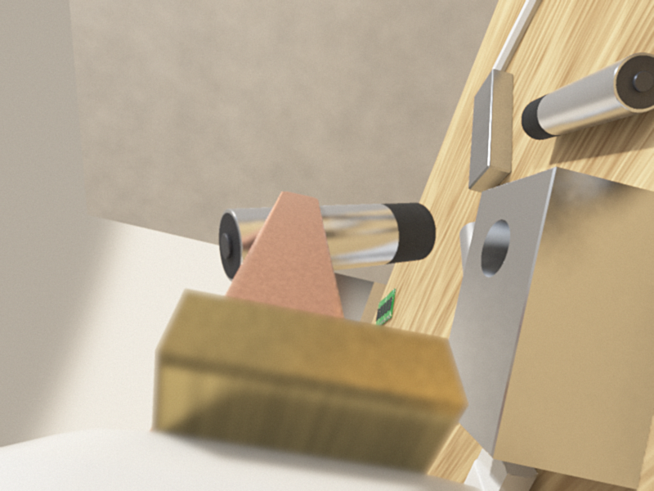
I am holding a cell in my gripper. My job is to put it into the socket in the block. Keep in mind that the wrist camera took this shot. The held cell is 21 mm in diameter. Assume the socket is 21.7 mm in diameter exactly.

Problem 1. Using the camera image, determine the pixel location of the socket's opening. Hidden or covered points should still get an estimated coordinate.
[494, 248]
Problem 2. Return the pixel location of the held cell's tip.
[416, 231]
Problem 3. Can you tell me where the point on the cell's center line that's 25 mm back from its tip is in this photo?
[359, 235]
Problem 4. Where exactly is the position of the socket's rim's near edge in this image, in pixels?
[507, 251]
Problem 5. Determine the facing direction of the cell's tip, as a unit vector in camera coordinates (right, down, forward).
[0.86, -0.07, 0.50]
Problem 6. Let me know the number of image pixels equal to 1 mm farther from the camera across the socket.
1.2
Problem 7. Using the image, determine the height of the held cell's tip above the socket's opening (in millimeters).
29.6
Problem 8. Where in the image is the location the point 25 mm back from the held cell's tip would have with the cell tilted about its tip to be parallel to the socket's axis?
[349, 215]
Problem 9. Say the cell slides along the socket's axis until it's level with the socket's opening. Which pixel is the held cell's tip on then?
[493, 250]
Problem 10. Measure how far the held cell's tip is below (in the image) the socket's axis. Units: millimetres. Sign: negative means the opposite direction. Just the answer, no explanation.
0.8
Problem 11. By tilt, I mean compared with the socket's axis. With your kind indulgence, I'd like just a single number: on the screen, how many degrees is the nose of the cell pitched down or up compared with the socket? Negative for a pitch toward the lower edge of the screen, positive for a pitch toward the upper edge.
+13°
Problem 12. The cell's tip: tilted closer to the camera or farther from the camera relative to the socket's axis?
farther
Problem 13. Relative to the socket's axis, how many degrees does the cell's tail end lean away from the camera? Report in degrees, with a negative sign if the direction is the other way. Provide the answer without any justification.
-29
